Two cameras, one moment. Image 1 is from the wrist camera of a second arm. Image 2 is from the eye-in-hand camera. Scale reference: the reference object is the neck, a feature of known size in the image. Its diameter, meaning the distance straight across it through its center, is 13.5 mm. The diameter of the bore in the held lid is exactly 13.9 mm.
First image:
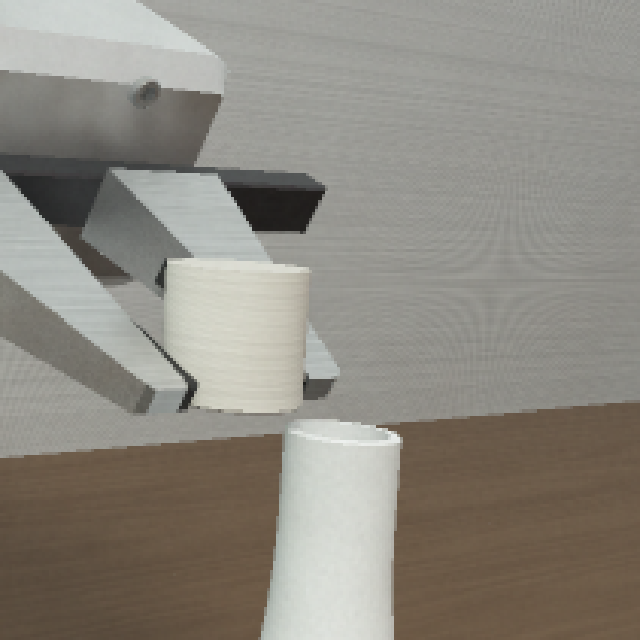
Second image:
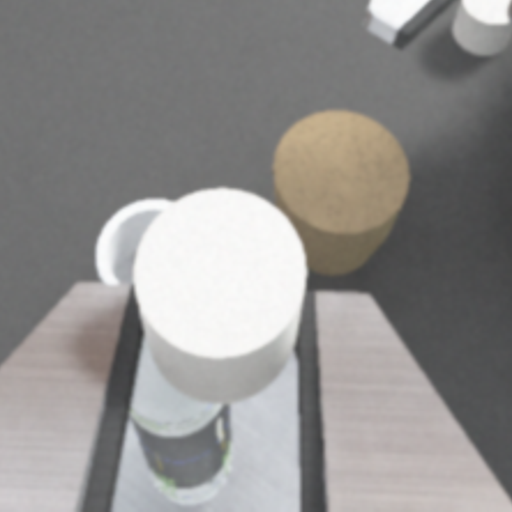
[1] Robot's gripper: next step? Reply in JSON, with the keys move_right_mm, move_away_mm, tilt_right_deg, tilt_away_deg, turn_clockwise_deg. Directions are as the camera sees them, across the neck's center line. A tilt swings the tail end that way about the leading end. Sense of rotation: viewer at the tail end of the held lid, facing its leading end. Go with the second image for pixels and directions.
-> {"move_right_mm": -7.1, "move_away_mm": 11.4, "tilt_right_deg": -1, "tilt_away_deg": 0, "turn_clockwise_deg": 0}
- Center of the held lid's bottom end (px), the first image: [229, 400]
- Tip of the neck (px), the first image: [342, 430]
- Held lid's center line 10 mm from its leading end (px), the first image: [234, 318]
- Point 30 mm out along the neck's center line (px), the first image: [361, 179]
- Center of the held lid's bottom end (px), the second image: [221, 324]
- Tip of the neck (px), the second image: [150, 249]
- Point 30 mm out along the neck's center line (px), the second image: [126, 124]
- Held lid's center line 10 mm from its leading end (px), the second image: [220, 292]
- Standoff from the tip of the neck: 2.4 mm
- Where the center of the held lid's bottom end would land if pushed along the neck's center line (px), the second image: [222, 331]
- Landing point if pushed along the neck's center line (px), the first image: [228, 420]
